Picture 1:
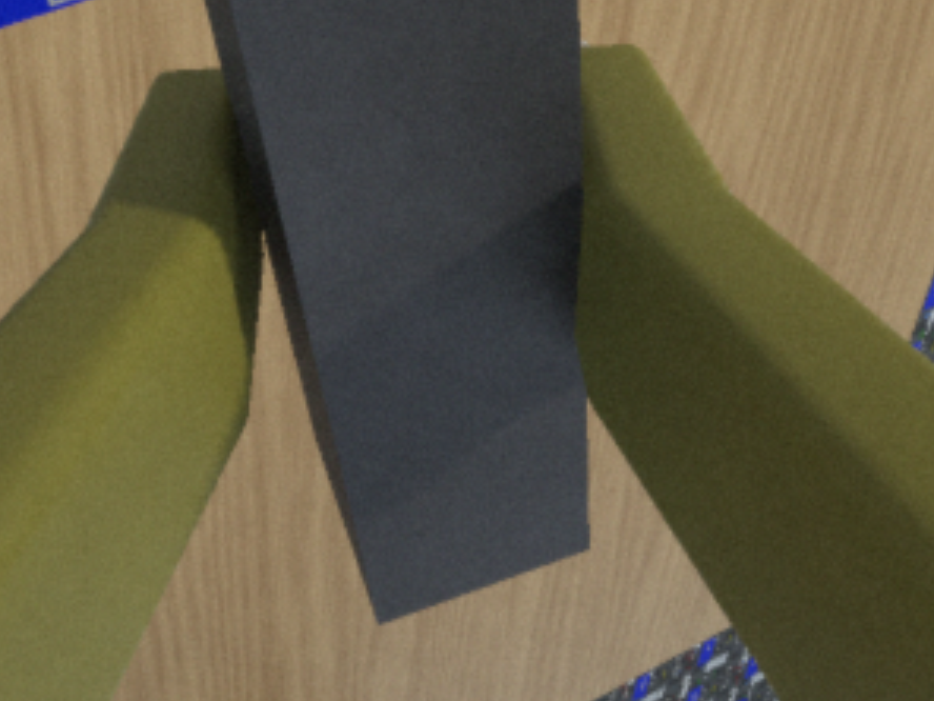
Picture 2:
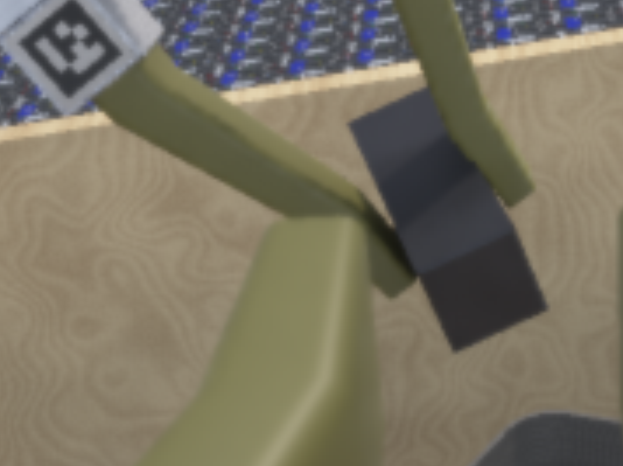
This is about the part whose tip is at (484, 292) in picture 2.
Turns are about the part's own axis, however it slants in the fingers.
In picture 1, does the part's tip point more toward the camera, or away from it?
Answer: away
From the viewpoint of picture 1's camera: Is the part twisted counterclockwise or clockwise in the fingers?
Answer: counterclockwise
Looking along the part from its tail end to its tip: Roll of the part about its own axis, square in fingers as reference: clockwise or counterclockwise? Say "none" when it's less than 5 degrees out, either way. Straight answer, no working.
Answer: counterclockwise
